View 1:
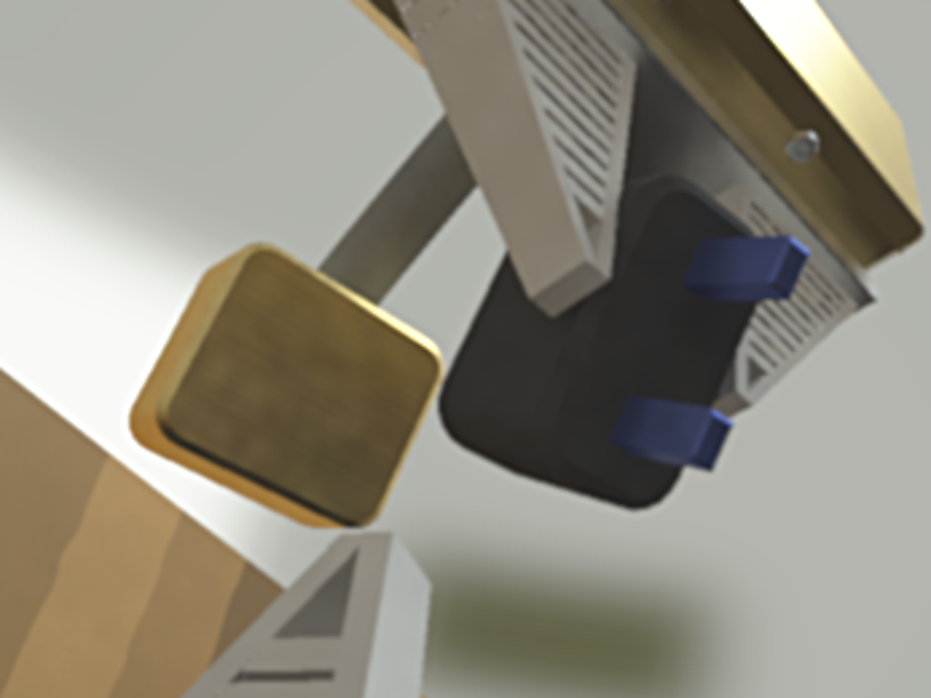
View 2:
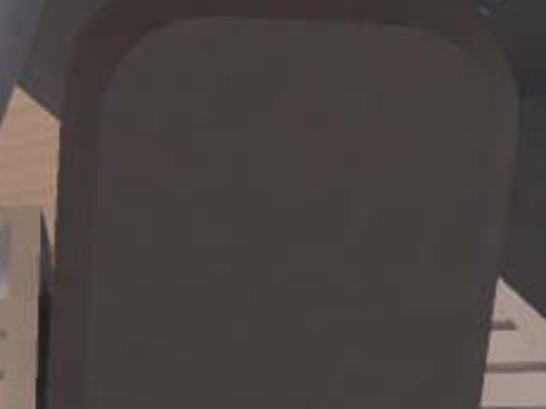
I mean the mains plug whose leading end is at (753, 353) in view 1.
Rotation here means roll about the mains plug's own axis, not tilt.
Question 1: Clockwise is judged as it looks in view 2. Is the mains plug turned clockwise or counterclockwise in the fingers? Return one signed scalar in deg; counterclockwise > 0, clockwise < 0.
-5
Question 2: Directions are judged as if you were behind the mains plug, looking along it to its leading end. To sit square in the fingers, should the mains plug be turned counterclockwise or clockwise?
counterclockwise
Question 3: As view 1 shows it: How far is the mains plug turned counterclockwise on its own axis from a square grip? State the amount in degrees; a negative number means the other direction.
5
